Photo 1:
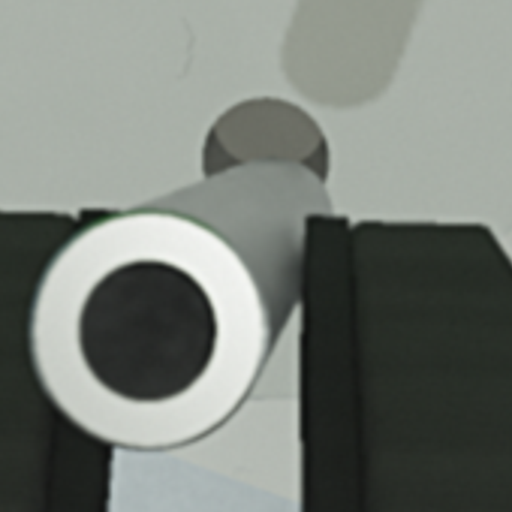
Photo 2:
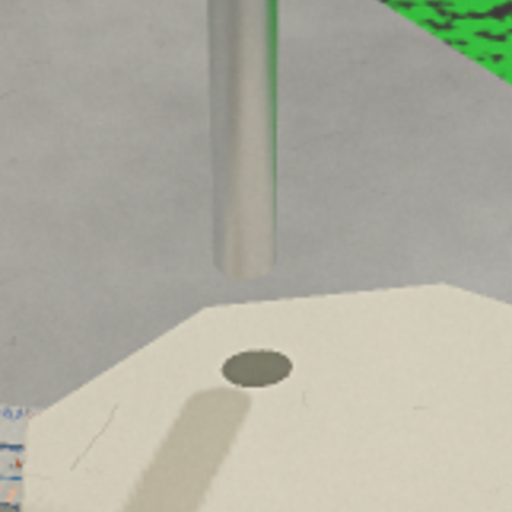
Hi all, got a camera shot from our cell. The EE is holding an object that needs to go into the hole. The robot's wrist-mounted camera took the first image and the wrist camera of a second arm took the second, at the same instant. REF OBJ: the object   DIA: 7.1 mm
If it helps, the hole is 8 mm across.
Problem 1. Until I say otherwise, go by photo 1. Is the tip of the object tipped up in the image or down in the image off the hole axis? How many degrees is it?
down, 12 deg
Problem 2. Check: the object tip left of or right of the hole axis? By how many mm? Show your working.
Tip at [272, 219], hole at [265, 160]
Gap along the axis ≈ 14.0 mm
Pushed straight in, it lands at [276, 160]
Its miss has a component of 11.1 px right
Scale that way ≈ 16.02 px/mm
Offset = 11.1 / 16.02 = 0.7 mm
Answer: right, 0.7 mm
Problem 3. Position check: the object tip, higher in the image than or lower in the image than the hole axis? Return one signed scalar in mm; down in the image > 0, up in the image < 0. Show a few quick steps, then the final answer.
Tip at [272, 219], hole at [265, 160]
Gap along the axis ≈ 14.0 mm
Pushed straight in, it lands at [276, 160]
Its miss has a component of 0.6 px down in the image
Scale that way ≈ 15.75 px/mm
Offset = 0.6 / 15.75 = 0.0 mm
Answer: 0.0
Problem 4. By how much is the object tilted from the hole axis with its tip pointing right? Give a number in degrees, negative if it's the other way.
2
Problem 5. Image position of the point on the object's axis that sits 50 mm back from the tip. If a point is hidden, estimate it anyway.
[211, 274]
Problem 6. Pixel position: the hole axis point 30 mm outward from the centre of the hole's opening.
[253, 299]
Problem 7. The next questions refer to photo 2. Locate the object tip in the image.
[244, 258]
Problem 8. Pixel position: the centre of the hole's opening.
[257, 368]
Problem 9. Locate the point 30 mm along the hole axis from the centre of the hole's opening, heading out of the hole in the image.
[243, 123]
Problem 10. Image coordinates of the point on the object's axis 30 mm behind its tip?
[242, 25]
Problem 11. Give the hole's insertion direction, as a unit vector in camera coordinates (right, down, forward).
[0.02, 0.92, 0.39]
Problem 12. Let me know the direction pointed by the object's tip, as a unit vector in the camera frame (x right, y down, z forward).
[-0.04, 0.82, 0.58]
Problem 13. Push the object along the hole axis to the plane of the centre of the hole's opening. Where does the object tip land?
[250, 368]
